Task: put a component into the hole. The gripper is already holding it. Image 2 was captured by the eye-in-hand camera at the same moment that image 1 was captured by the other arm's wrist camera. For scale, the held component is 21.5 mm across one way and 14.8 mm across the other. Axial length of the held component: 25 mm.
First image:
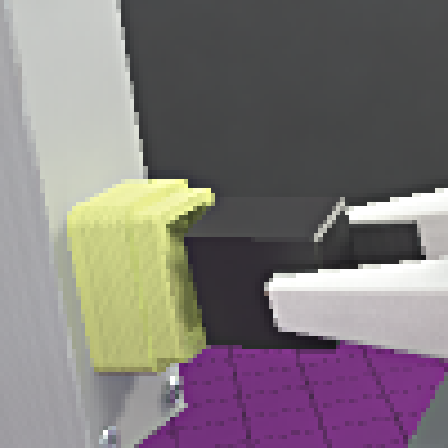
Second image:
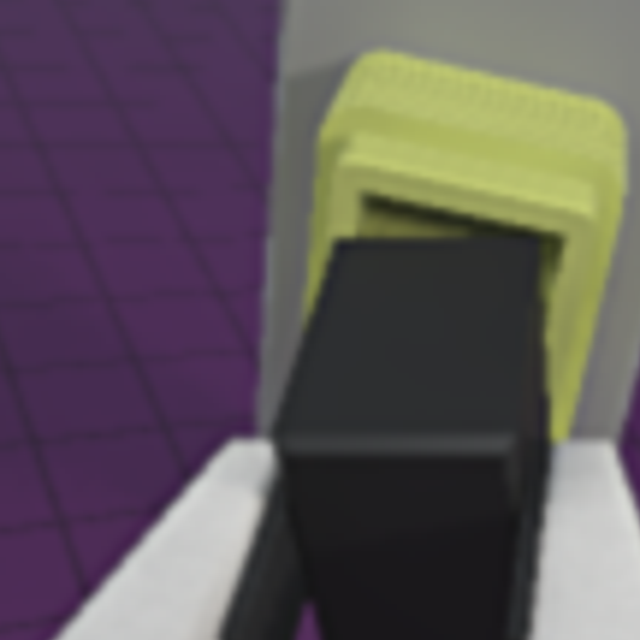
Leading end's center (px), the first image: (209, 271)
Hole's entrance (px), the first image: (197, 273)
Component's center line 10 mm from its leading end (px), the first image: (261, 272)
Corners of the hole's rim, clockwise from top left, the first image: (165, 223), (207, 200), (226, 320), (186, 348)
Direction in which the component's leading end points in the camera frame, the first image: [-0.94, -0.08, 0.32]
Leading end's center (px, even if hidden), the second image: (453, 353)
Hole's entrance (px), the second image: (444, 339)
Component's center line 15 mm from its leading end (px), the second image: (431, 476)
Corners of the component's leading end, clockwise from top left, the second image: (348, 239), (530, 239), (545, 453), (385, 453)
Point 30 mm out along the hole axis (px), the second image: (386, 587)
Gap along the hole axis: 1.9 mm
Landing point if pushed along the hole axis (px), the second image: (456, 340)
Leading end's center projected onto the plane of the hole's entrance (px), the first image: (199, 271)
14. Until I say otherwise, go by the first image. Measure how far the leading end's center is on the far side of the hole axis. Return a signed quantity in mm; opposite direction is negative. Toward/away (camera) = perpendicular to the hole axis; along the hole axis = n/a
0.9
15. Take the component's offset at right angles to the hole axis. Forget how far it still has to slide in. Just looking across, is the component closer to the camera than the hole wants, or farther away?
farther away
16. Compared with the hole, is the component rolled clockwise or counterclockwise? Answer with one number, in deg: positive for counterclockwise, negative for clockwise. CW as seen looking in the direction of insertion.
13
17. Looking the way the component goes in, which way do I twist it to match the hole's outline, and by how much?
Clockwise, 13°
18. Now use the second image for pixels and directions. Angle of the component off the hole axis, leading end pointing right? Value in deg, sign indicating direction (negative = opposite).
-1
